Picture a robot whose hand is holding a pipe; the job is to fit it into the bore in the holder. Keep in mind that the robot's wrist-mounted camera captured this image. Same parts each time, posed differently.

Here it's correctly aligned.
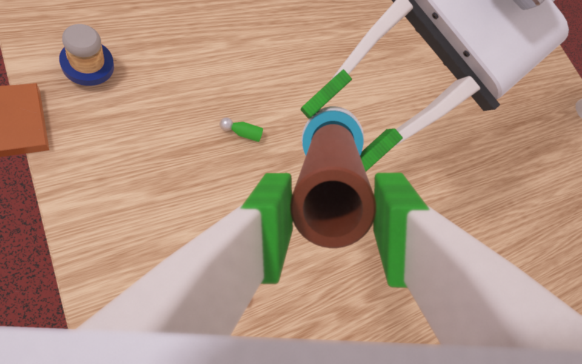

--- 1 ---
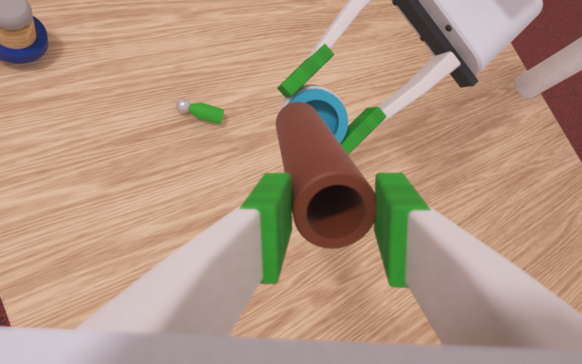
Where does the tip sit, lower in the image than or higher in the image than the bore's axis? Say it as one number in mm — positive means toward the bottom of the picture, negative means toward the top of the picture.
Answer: 0.1

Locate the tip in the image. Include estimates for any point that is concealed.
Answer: [297, 124]

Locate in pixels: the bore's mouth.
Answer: [316, 123]

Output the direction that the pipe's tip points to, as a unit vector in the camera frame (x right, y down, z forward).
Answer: [-0.08, -0.36, 0.93]

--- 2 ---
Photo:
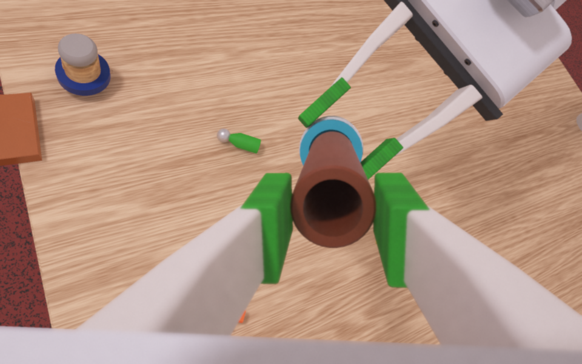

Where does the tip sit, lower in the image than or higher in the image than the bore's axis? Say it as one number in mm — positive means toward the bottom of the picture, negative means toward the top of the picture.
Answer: 0.1

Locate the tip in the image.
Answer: [331, 153]

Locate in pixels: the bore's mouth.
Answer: [330, 151]

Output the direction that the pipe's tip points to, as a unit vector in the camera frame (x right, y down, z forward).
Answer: [0.10, -0.21, 0.97]

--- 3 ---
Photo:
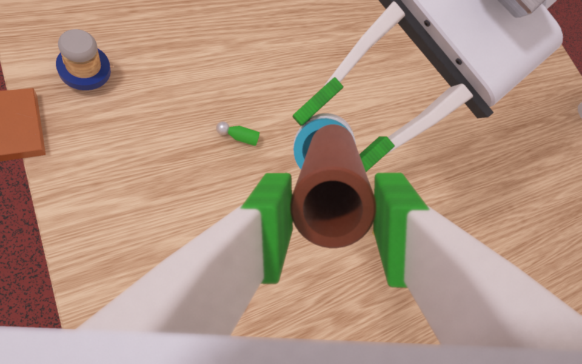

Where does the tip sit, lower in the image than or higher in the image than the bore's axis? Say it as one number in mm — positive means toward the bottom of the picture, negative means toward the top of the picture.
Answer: -5.4

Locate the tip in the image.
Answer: [332, 146]

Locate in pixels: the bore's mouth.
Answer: [323, 150]

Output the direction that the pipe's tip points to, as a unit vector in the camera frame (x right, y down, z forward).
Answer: [0.10, -0.25, 0.96]

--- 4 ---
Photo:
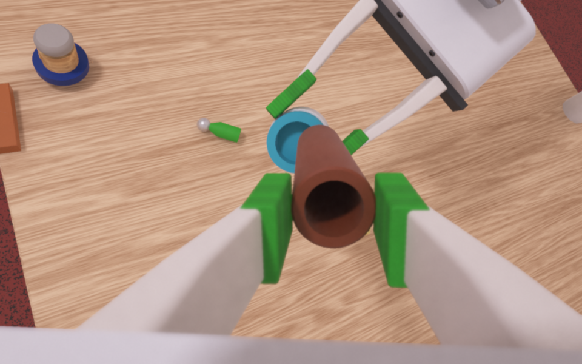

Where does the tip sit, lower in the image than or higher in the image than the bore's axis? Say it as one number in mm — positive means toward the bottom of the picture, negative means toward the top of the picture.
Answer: 0.3

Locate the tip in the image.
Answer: [319, 146]

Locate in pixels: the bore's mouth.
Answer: [296, 143]

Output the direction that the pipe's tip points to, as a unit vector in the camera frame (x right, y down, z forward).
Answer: [0.03, -0.24, 0.97]

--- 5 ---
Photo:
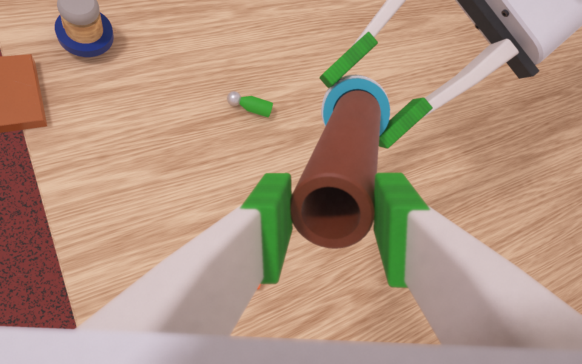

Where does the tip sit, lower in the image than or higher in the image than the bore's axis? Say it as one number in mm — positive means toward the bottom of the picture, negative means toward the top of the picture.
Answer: -0.1

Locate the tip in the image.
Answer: [357, 113]

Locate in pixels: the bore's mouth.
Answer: [356, 113]

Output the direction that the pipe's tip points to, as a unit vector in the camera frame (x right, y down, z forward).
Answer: [0.22, -0.41, 0.89]

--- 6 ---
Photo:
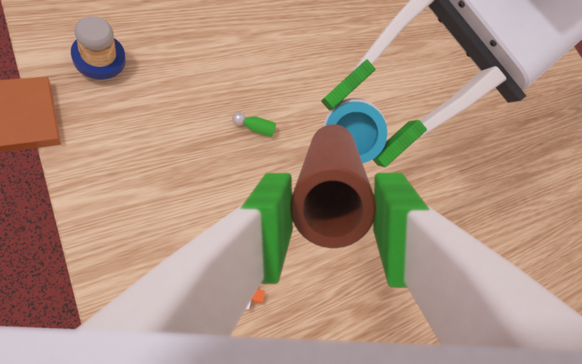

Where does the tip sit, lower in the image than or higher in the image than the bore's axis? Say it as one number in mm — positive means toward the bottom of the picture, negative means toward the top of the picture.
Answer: 6.5

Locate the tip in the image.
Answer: [332, 146]

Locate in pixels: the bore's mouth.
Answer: [355, 134]

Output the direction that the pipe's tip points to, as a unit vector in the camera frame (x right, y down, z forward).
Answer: [0.10, -0.25, 0.96]

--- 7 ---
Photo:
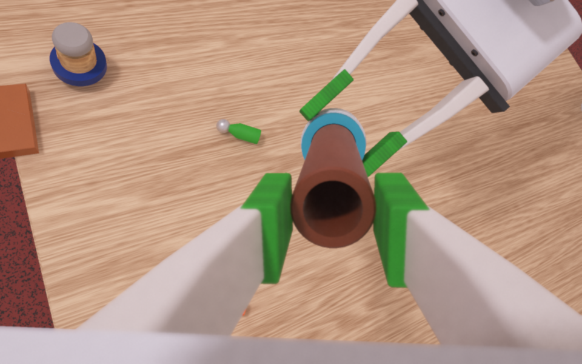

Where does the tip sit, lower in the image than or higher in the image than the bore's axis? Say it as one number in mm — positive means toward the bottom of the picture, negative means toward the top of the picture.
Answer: -0.3

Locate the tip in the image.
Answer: [333, 146]

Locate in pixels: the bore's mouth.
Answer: [333, 146]

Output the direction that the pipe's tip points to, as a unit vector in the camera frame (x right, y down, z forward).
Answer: [0.11, -0.25, 0.96]
